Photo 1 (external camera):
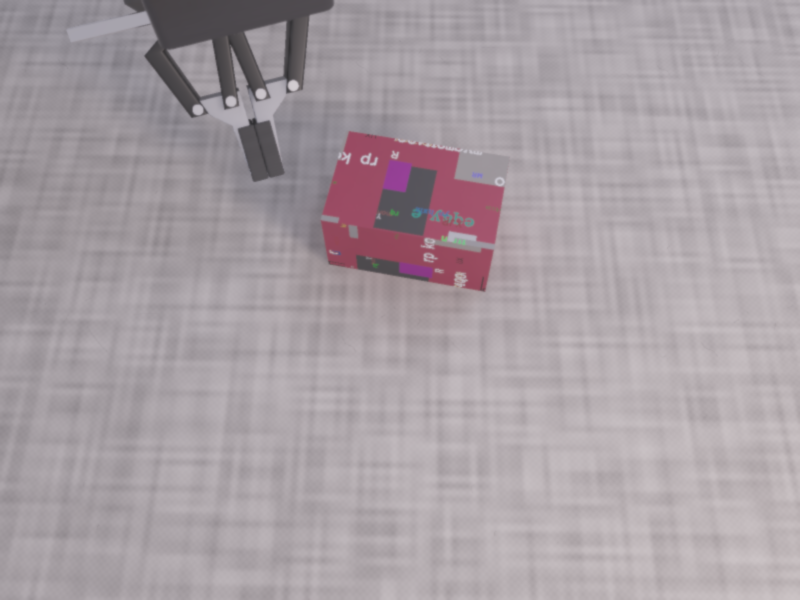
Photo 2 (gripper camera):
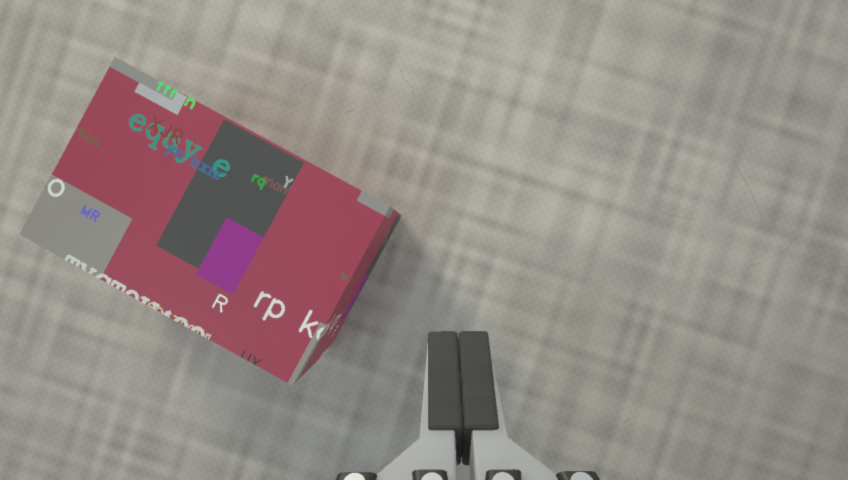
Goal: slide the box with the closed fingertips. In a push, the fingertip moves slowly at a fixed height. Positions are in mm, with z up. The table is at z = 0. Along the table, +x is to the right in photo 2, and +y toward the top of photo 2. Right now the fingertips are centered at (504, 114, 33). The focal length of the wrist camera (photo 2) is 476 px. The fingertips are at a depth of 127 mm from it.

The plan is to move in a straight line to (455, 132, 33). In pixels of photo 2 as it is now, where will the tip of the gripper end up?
(275, 284)

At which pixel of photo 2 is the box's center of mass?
(238, 223)

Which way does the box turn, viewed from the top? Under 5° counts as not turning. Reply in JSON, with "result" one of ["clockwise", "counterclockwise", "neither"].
{"result": "clockwise"}
